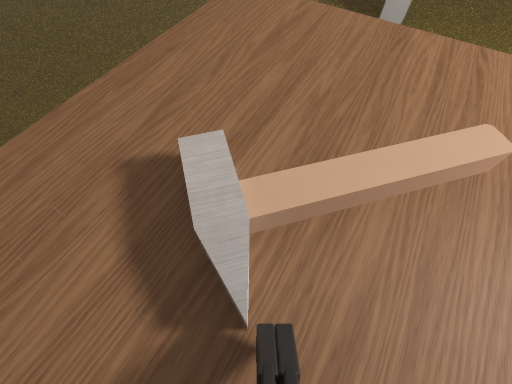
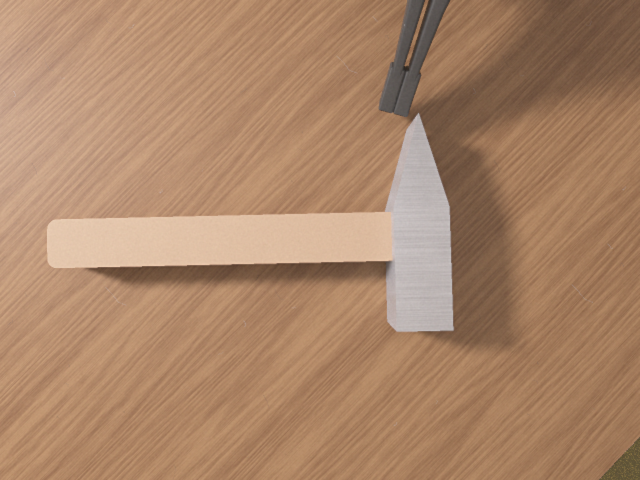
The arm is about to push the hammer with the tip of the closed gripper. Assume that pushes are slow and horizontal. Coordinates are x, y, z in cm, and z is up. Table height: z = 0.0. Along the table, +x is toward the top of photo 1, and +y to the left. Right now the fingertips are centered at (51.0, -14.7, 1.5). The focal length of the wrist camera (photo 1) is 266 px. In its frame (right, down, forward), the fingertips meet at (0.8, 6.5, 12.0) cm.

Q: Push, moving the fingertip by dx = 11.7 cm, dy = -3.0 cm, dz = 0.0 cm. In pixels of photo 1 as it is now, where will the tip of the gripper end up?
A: (311, 141)

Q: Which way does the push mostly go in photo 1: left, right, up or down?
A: up

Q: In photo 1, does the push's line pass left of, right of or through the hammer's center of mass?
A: Right of it

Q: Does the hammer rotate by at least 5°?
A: Yes.
